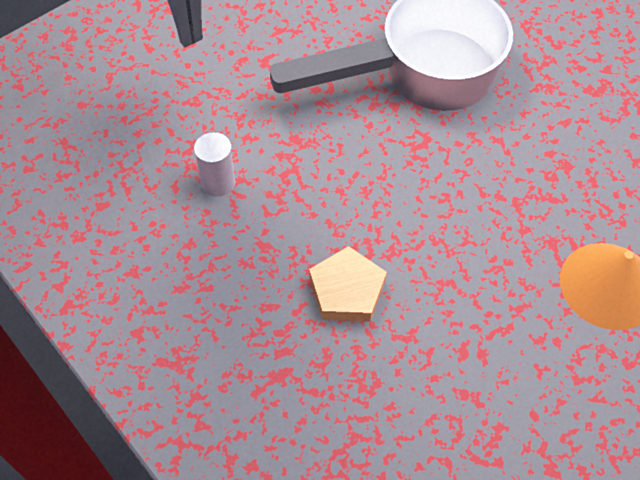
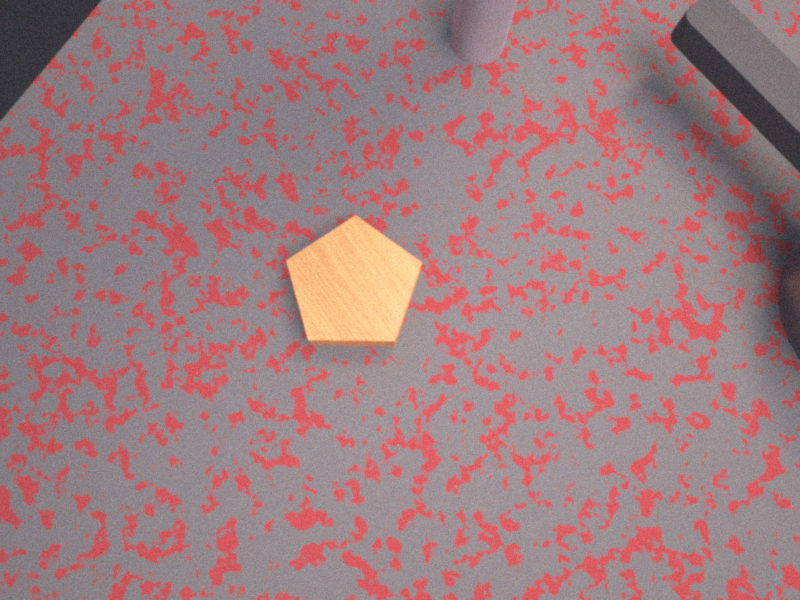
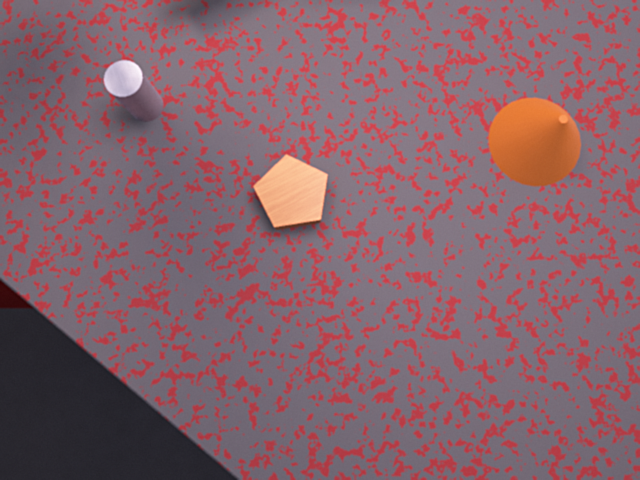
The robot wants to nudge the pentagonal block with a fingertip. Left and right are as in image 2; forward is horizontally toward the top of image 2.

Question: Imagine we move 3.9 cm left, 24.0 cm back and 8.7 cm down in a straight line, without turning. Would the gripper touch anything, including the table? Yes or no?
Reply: No
